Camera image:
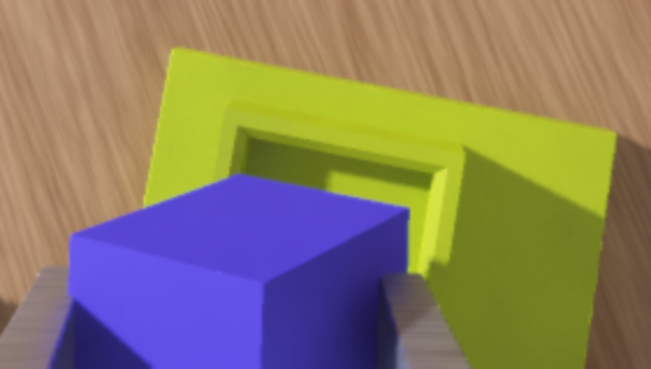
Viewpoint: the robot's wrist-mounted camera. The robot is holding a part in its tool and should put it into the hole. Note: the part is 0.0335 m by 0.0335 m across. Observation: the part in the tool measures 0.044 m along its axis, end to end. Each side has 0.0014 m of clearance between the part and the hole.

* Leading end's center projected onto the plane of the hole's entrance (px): [325, 259]
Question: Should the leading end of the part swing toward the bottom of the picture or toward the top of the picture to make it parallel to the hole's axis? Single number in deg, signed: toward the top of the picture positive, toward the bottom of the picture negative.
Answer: -3.6
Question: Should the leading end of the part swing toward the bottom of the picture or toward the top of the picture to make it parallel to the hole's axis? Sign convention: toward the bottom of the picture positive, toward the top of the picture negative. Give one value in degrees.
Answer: 3.6
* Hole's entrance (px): [323, 254]
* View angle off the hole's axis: 12.8°
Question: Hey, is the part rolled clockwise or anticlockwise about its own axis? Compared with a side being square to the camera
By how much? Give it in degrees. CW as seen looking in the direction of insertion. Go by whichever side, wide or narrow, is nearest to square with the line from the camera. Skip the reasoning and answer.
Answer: 35.2° clockwise
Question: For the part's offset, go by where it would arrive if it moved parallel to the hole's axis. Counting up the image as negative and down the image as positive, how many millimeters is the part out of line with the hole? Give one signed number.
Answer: +1.0 mm
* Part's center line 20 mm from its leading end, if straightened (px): [309, 323]
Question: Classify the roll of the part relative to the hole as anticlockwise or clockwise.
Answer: Anticlockwise
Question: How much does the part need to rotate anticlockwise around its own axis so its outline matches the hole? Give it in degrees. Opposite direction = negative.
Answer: -6.7
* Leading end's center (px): [317, 290]
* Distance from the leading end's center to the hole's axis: 1.1 mm
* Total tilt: 26.5°
